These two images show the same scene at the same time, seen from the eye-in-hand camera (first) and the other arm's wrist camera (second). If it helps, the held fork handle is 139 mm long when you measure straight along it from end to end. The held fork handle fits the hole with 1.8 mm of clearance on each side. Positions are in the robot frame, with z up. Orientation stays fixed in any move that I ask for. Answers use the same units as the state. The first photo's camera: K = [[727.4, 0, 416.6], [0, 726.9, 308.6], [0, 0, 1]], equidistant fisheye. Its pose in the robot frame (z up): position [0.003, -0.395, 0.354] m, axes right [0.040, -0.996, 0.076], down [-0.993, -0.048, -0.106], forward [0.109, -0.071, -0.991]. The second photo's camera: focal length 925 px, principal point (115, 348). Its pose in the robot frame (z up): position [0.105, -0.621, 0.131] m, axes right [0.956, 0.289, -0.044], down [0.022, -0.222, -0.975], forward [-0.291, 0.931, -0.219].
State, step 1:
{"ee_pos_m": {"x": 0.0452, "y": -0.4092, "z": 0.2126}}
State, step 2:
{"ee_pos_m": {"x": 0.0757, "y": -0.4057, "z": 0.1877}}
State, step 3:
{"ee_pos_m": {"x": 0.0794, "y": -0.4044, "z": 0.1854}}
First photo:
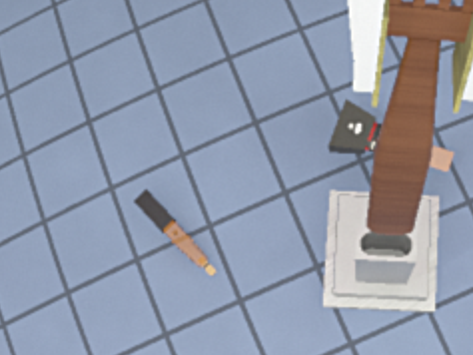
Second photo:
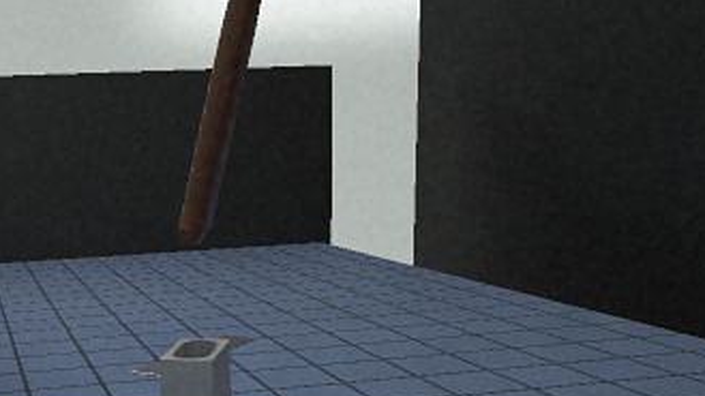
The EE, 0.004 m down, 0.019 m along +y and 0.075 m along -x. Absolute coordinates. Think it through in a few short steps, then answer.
Now at {"x": 0.0794, "y": -0.4044, "z": 0.1854}
Move by {"x": -0.0750, "y": 0.0190, "z": -0.0040}
x: 0.0794 - 0.0750 = 0.0044
y: -0.4044 + 0.0190 = -0.3854
z: 0.1854 - 0.0040 = 0.1814
Answer: {"x": 0.0044, "y": -0.3854, "z": 0.1814}
